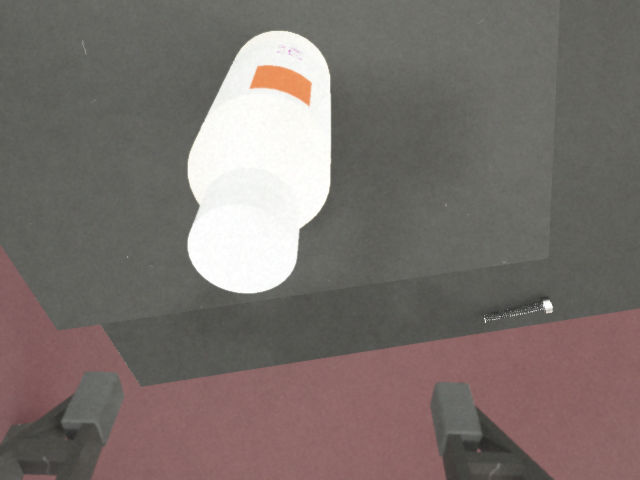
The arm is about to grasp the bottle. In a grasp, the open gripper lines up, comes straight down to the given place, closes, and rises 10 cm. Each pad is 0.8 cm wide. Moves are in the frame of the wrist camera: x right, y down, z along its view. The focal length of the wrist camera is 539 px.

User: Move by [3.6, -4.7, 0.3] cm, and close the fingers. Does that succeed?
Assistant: No

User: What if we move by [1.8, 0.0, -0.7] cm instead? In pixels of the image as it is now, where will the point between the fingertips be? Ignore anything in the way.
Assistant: [343, 396]

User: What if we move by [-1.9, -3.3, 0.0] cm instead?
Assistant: [208, 269]

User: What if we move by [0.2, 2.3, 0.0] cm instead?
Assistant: [284, 472]

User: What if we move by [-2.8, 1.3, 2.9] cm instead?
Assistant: [198, 404]

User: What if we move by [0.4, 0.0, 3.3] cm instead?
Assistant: [295, 362]
